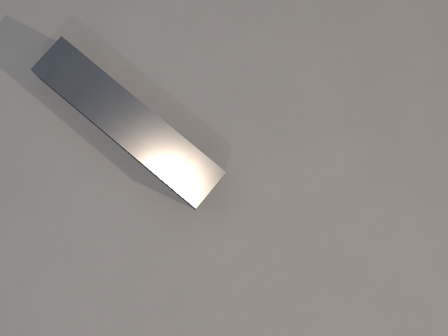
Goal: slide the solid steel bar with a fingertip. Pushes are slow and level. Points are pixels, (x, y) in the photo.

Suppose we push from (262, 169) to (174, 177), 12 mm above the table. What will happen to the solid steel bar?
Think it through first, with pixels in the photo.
In the photo, it goes mostly left.
The center of mass is at (128, 123).
The push's line passes below the center of mass.
Pushing left, below the center of mass, turns it clockwise.
Answer: It slides, and turns clockwise by about 20° (seen from above).
